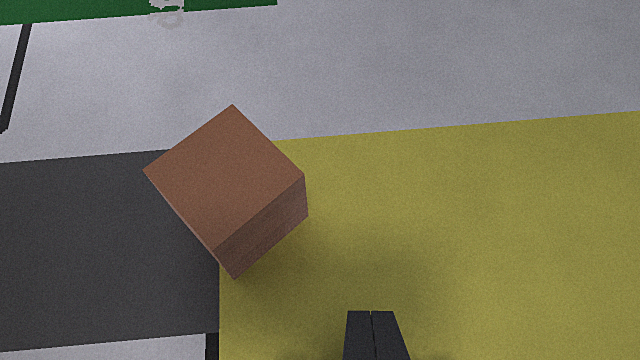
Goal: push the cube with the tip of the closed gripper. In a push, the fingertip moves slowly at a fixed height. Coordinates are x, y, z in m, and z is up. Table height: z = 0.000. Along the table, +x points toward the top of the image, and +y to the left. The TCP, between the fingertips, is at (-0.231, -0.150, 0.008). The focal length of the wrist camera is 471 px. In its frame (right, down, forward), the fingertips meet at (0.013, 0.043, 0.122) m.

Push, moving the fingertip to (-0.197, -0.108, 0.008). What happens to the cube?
It slides, and turns clockwise by about 40° (seen from above).

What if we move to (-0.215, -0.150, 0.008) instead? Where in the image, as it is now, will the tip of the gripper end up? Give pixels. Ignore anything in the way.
(366, 285)

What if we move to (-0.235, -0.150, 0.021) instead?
(373, 355)

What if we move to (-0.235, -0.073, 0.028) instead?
(20, 357)

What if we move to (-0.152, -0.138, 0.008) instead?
(321, 94)
